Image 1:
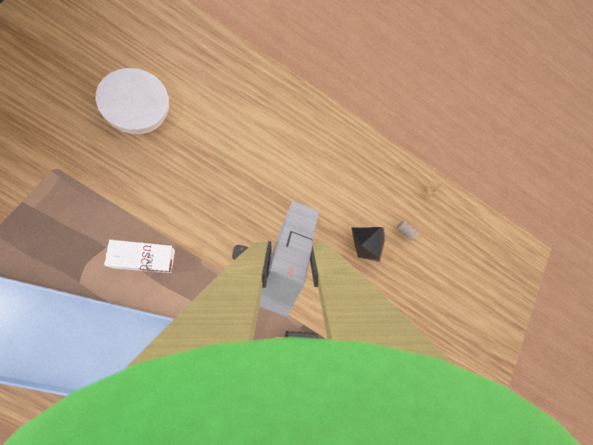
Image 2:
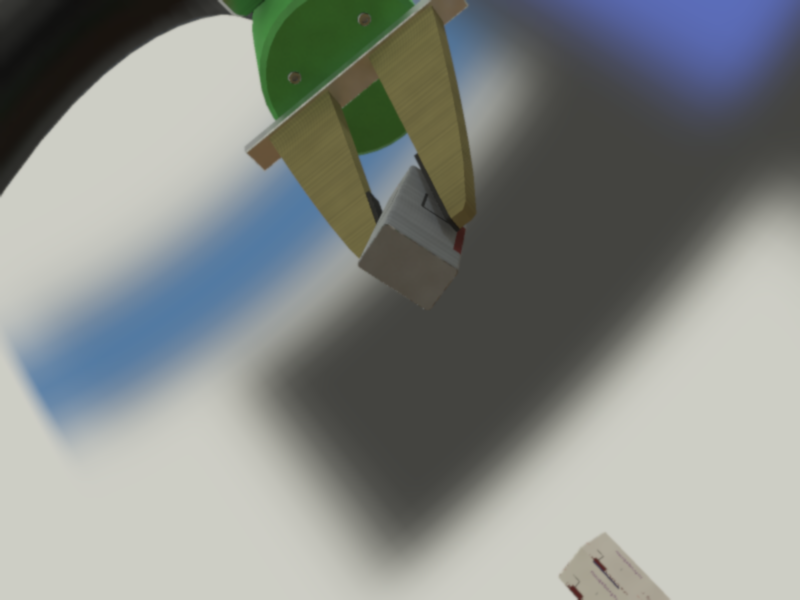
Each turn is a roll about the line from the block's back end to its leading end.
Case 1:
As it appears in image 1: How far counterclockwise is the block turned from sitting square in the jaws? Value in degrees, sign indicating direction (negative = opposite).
-20
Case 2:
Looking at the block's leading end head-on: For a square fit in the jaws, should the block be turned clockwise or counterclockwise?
Clockwise
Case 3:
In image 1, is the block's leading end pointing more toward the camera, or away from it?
Away
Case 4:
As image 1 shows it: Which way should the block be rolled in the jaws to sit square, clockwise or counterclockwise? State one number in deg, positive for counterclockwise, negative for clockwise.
+20
